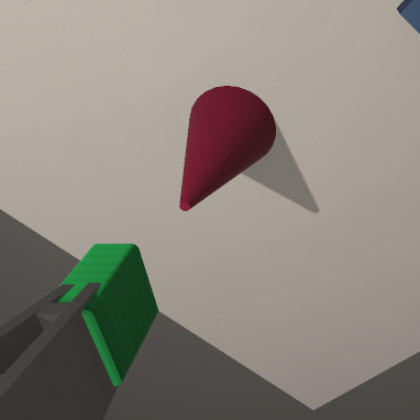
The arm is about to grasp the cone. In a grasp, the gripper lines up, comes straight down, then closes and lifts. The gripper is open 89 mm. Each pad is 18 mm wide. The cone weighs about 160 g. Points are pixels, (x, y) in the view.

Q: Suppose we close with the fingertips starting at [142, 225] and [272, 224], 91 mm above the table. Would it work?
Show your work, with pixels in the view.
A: Way in: clear.
Between the pads: nothing. They close 14 mm to the side of it.
Answer: No.
